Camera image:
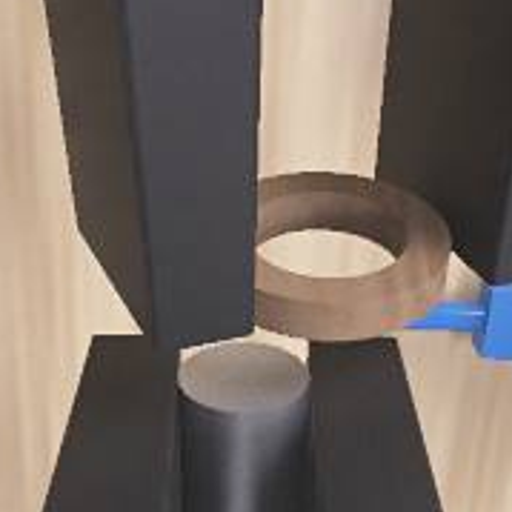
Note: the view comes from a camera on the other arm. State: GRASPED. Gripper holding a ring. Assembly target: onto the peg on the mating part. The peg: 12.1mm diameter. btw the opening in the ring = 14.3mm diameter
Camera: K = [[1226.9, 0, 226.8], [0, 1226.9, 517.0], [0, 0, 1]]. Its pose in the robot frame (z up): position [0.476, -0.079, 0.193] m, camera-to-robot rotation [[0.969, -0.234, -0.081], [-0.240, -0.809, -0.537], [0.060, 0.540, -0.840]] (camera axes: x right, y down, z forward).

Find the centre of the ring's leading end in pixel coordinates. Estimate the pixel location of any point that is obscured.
(323, 272)

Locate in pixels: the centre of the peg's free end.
(244, 375)

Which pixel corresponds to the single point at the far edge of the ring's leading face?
(323, 210)

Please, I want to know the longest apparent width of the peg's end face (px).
131 px

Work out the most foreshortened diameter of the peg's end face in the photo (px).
70 px

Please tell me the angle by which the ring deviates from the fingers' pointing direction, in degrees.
4°

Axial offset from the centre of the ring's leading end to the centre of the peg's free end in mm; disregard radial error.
8 mm

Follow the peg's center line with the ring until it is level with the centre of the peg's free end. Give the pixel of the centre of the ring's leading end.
(319, 350)

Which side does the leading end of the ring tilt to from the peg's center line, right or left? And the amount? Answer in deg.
left, 1°

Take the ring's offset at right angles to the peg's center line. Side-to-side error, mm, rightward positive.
7 mm

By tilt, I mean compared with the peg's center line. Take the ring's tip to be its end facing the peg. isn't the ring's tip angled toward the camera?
no

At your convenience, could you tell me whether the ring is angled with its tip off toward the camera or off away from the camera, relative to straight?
Away

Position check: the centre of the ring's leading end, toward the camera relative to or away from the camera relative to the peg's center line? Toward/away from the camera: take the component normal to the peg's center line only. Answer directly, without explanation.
away

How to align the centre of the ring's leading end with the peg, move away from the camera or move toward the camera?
toward

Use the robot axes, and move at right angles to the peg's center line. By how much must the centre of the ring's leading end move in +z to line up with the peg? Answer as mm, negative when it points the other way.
4

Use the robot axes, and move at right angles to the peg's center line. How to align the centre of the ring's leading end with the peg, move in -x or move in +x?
-x

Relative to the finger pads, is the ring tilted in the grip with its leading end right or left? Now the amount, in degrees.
right, 1°

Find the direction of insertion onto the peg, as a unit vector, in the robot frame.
[-0.23, -0.97, -0.10]

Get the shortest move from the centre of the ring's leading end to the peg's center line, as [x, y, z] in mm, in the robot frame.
[-7.3, 1.3, 4.0]
